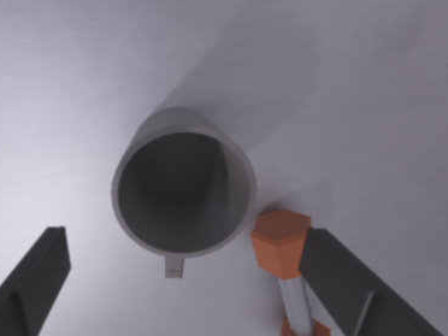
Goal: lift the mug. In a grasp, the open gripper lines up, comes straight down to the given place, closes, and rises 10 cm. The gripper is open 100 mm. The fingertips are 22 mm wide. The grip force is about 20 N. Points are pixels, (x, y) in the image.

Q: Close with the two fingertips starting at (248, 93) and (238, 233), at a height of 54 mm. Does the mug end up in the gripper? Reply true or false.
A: false
